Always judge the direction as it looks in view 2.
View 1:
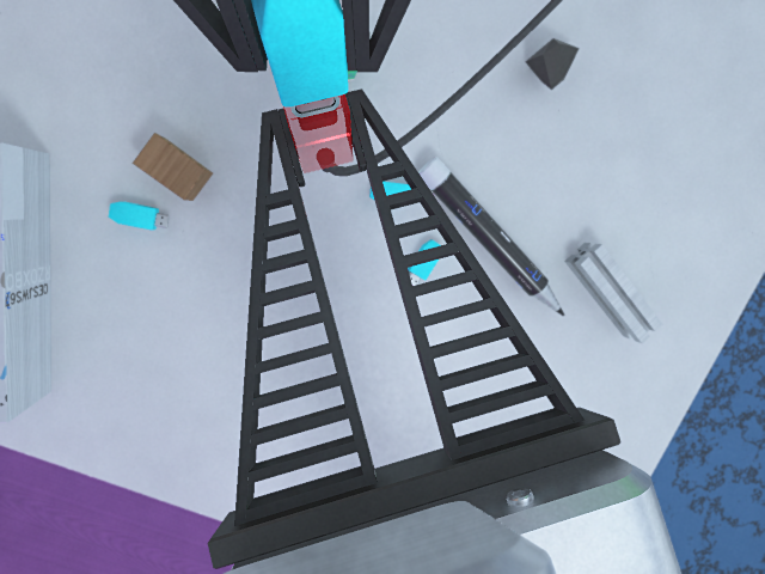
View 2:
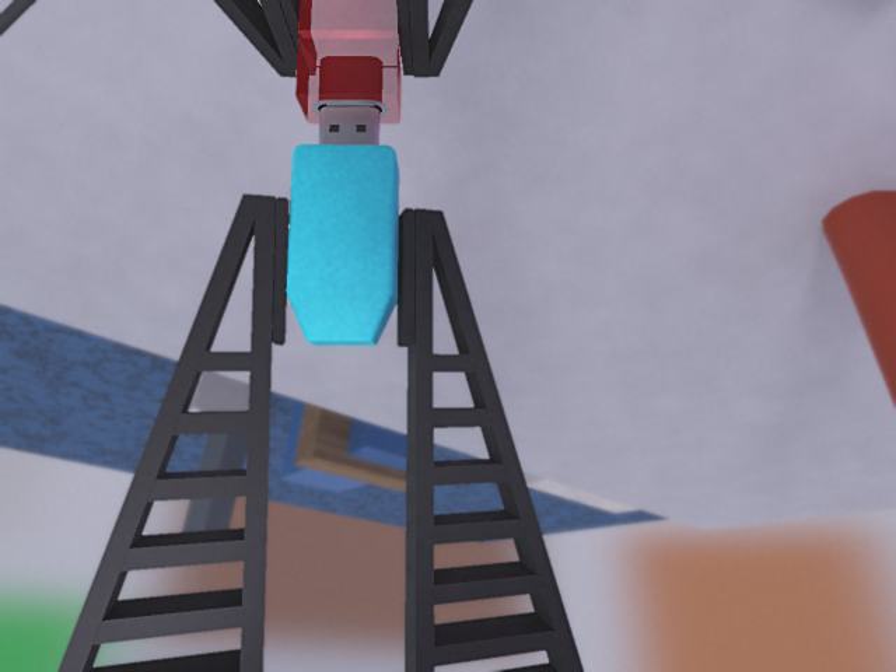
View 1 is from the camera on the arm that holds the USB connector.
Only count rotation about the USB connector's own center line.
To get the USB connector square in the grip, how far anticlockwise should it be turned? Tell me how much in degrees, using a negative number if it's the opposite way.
-15.7
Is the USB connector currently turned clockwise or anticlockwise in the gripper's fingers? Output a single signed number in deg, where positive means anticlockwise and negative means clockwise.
15.7
